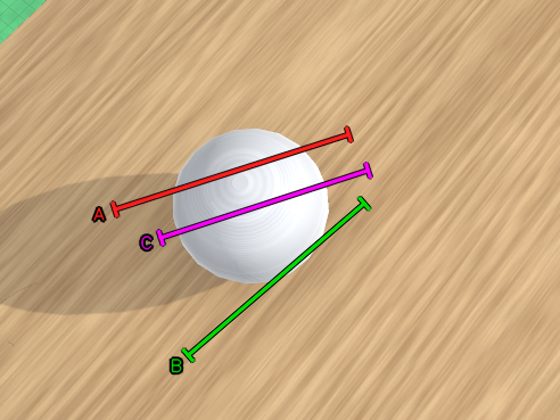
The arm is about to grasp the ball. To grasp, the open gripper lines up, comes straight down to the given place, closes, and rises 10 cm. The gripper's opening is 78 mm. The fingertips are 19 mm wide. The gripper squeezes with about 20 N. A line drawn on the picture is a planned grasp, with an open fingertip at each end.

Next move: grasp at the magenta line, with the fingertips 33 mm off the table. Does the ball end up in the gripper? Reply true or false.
true
